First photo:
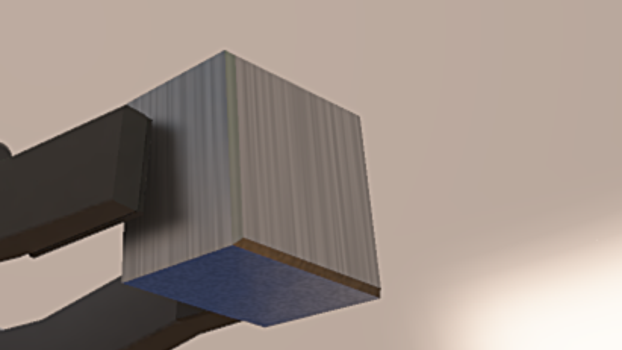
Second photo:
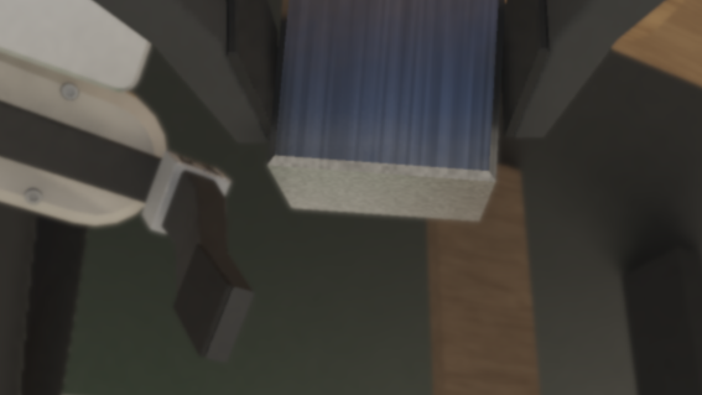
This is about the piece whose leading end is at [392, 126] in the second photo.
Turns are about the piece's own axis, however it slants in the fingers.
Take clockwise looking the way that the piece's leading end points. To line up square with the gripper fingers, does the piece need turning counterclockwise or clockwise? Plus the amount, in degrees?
5.6° counterclockwise

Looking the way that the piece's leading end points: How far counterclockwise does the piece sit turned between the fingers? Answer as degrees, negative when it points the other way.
-5.6

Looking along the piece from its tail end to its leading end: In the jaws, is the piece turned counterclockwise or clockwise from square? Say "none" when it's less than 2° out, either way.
clockwise
